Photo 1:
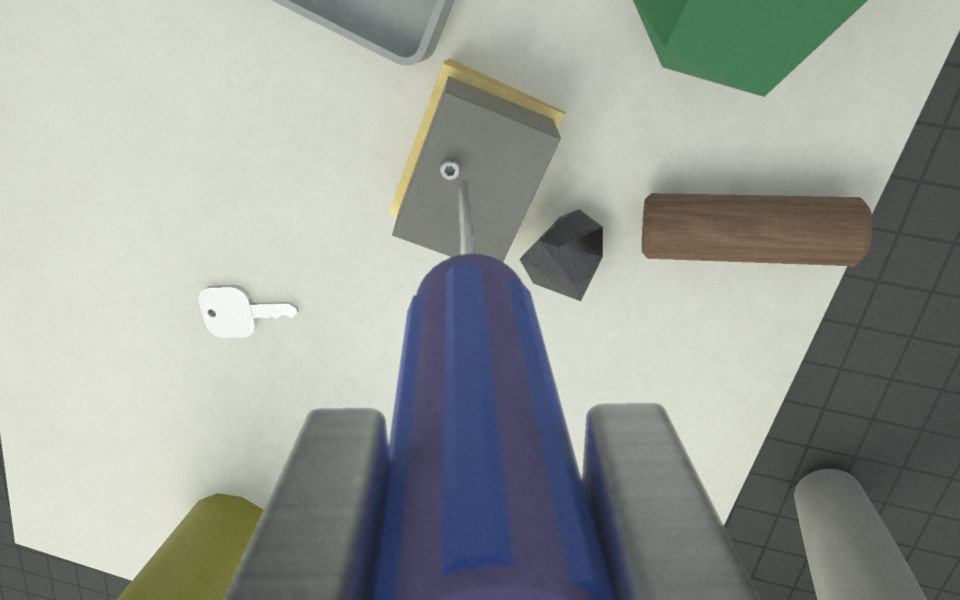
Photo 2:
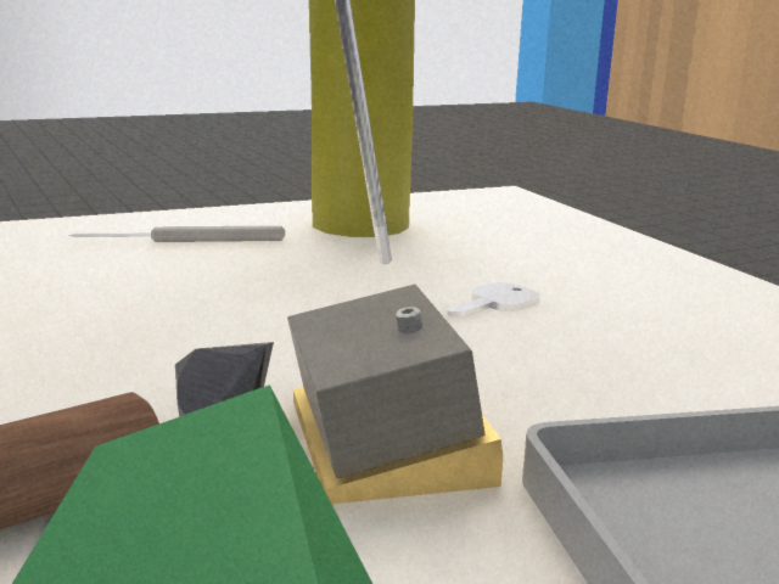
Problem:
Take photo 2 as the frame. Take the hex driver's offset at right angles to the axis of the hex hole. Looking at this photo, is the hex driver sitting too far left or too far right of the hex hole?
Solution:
It's sitting too far left.
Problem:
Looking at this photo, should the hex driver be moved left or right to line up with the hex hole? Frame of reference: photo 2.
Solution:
It should be moved right.
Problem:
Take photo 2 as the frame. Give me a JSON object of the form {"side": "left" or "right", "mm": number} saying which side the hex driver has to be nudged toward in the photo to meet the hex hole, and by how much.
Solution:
{"side": "right", "mm": 3.0}
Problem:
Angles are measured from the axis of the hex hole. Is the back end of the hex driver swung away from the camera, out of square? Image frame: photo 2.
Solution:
No
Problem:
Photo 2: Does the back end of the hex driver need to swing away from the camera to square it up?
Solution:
Yes
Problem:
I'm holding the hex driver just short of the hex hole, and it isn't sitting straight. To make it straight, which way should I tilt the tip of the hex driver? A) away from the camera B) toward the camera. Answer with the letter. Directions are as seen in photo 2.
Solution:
B
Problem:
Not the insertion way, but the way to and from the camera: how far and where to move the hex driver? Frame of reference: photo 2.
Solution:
3.3 mm farther from the camera
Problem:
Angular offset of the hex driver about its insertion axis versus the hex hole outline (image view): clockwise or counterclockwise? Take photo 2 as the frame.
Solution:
counterclockwise
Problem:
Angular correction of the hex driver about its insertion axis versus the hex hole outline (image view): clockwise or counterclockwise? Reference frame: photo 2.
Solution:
clockwise
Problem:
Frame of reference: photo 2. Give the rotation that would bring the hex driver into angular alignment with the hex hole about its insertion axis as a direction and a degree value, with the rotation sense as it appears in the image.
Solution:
clockwise 23 deg
